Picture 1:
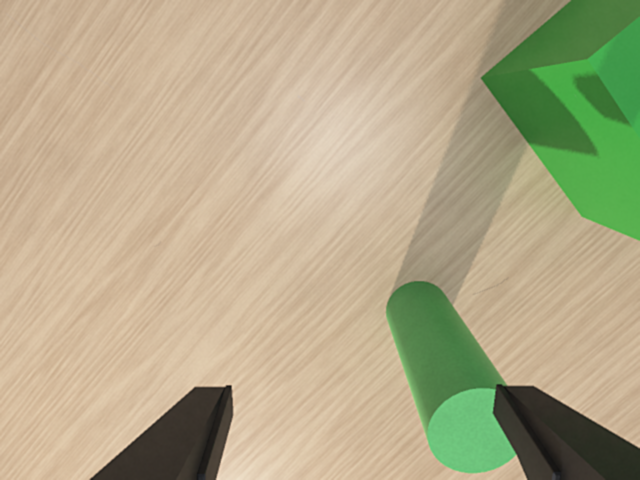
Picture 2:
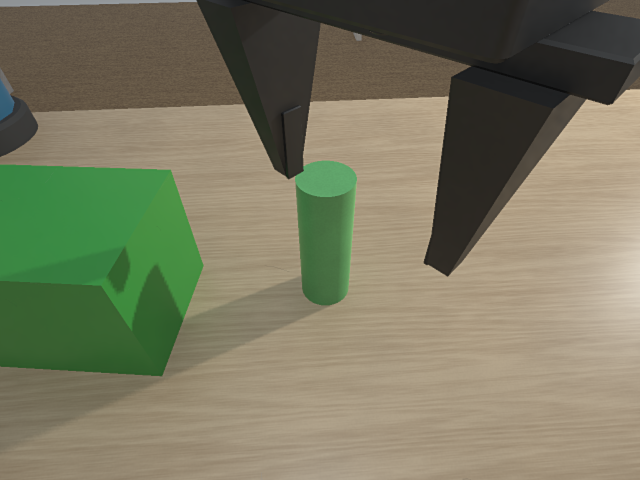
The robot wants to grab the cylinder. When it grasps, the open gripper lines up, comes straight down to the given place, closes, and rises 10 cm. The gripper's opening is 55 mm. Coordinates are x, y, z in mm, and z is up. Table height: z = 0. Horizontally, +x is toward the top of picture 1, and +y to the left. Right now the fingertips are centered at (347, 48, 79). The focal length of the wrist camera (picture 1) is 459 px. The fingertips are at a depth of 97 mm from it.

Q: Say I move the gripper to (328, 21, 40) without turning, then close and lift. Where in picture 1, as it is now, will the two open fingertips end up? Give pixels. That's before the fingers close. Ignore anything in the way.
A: (347, 373) and (527, 373)

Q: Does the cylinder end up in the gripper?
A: Yes.
